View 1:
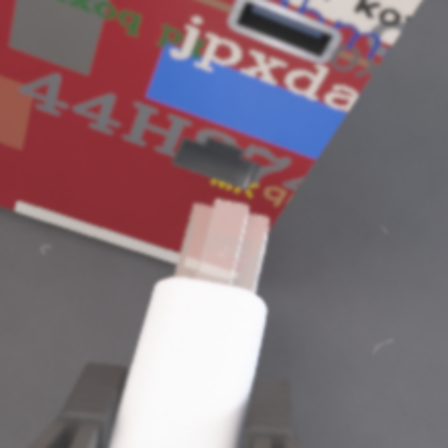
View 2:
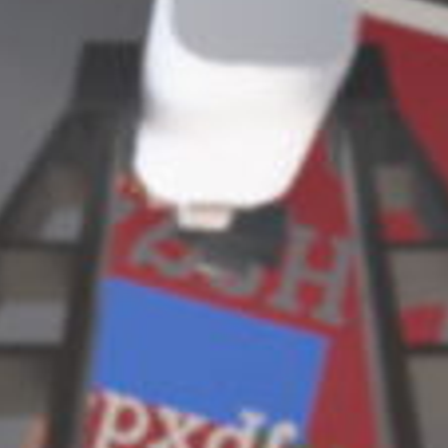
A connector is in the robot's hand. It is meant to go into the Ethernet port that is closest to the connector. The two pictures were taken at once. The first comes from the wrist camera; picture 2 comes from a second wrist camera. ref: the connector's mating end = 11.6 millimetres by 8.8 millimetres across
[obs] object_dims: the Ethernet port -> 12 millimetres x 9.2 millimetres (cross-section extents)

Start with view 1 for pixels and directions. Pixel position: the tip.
[231, 221]
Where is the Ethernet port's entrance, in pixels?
[216, 164]
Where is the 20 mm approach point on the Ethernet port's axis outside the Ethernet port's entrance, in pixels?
[187, 269]
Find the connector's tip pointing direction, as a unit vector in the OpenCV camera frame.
[0.13, -0.81, 0.57]
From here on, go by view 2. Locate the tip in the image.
[202, 179]
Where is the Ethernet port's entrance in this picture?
[233, 224]
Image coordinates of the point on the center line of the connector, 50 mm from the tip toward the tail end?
[254, 23]
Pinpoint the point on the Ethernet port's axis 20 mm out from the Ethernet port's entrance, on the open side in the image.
[253, 176]
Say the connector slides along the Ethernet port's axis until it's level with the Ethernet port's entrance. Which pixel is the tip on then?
[196, 198]
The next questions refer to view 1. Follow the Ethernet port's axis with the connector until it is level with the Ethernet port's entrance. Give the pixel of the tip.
[241, 179]
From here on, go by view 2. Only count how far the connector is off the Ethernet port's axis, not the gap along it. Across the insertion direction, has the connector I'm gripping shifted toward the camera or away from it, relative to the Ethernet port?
It has shifted away from the camera.
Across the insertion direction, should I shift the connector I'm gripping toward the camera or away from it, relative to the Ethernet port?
I should shift it toward the camera.
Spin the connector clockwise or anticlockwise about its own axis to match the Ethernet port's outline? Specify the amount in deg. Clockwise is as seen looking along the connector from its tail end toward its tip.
Clockwise, 14.7°
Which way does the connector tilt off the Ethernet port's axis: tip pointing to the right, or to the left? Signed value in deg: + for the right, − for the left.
0.0
